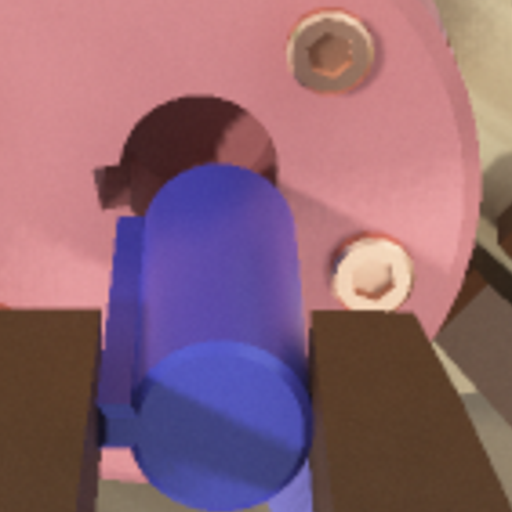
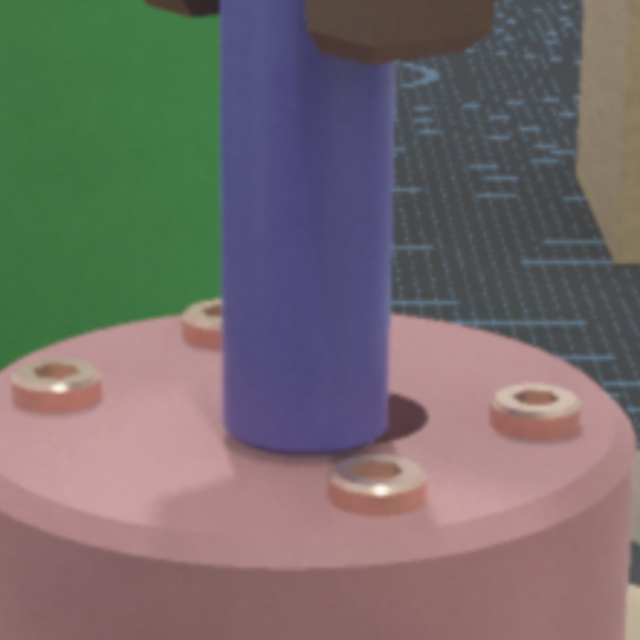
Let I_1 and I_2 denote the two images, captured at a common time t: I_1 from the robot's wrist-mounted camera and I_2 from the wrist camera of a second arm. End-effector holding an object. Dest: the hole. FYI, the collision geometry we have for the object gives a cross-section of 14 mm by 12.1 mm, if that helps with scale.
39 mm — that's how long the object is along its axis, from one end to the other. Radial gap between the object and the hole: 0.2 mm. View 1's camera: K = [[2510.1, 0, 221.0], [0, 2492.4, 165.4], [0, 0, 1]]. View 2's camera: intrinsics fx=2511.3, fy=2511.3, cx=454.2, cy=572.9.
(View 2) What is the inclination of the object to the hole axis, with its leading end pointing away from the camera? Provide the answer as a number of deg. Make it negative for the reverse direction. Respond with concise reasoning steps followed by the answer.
Leading end at [305, 430]
20 mm back along its center line: [307, 161]
If it were straight, that would be at [304, 163]
The difference has a component of 1.6 px away from the camera
At about 3.74 px/mm, that's 1.6 / 3.74 = 0.4 mm
Its rear end leans asin(0.4 / 20) = 1° that way, so its leading end points toward the camera
Answer: -1
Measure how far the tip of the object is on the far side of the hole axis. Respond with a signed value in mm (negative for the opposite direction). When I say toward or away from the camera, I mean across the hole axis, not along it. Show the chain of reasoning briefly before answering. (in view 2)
View 2: leading end at [305, 430], hole at [345, 415]
View 1: leading end at [219, 233], hole at [199, 170]
Let g be the gap along the axis, d the offset away from view 2's camera, and s the offset to the right in view 2
s ≈ -3.0 mm
In view 2 it looks -1.1 mm out along the axis: 0.94 g + 0.35 d = -1.1
In view 1 it looks 1.5 mm across the axis (right is positive): -0.76 d + 0.65 s = 1.5
Solving: g = 0.5 mm, d = -4.5 mm
Answer: -4.5
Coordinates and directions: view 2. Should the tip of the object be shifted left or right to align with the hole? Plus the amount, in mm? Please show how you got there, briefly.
Leading end at [305, 430], hole at [345, 415]
Gap along the axis ≈ 0.5 mm
Pushed straight in, it lands at [305, 437]
Its miss has a component of 40.0 px left
Scale that way ≈ 13.52 px/mm
Offset = 40.0 / 13.52 = 3.0 mm
Answer: right, 3.0 mm
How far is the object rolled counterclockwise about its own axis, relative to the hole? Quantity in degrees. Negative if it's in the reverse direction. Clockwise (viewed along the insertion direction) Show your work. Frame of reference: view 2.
Across its leading end, its midline runs from [247, 446] to [361, 416]
Matched to the hole, that would run from [257, 449] to [350, 412]
So it's rolled about 12° clockwise
Answer: -12
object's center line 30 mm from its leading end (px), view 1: [220, 378]
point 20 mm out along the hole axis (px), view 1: [200, 261]
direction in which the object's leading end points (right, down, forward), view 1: [0.00, -0.30, 0.95]
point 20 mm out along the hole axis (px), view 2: [346, 153]
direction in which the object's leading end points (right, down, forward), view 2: [-0.03, 0.92, 0.39]
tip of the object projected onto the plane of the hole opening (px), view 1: [219, 231]
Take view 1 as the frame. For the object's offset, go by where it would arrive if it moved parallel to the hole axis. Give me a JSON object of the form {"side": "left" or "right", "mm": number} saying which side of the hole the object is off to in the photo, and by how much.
{"side": "right", "mm": 1.4}
